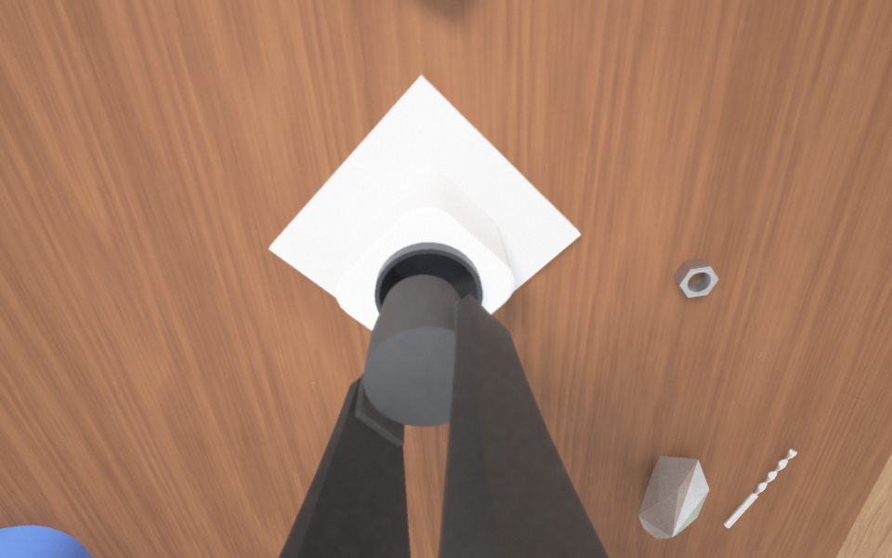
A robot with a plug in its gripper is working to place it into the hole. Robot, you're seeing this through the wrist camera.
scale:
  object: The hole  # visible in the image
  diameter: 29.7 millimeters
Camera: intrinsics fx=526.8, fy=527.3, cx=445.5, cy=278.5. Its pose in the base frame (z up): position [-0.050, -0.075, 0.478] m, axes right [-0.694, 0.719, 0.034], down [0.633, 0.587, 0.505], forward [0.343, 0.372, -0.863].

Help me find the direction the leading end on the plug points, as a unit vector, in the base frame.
[0.05, 0.00, -1.00]
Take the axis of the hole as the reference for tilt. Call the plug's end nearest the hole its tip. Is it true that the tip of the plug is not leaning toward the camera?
Yes
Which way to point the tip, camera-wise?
Toward the camera.
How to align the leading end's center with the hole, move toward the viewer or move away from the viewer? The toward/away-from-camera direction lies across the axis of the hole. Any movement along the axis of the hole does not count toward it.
toward
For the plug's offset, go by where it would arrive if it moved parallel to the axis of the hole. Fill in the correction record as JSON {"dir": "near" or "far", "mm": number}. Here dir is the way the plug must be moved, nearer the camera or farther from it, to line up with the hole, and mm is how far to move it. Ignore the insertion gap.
{"dir": "near", "mm": 1.8}
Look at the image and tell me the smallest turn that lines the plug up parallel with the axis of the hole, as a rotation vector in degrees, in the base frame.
[0, 3, 0]
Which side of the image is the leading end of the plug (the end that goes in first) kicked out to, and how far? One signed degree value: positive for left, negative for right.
2.0°
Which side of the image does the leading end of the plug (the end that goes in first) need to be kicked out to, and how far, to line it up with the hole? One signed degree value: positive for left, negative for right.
-2.0°
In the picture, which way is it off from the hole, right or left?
left
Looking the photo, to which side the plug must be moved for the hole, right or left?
Right
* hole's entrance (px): (428, 297)
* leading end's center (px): (422, 309)
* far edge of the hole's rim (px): (428, 337)
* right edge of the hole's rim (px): (478, 297)
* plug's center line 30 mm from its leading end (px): (426, 374)
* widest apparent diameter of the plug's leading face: 79 px
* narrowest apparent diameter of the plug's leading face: 67 px
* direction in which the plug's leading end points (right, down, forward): [-0.07, -0.47, 0.88]
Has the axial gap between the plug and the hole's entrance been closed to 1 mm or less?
no
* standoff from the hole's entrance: 3.8 mm
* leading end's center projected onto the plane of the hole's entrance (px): (422, 302)
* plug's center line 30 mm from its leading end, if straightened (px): (422, 377)
